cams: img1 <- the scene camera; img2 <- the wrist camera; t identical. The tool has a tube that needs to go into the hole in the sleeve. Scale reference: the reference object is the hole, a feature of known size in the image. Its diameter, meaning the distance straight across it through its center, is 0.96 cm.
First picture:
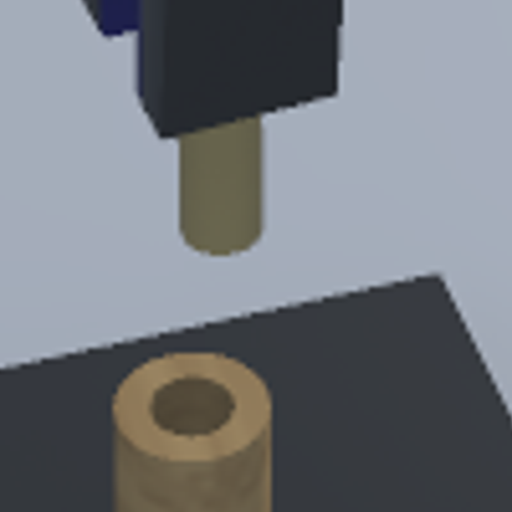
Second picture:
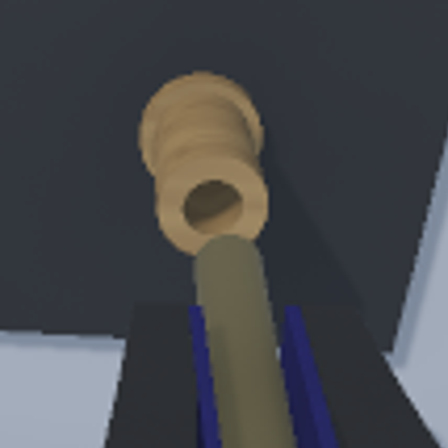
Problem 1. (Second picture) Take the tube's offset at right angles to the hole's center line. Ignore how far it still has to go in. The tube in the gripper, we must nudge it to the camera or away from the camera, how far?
Away from the camera, 3.7 mm.
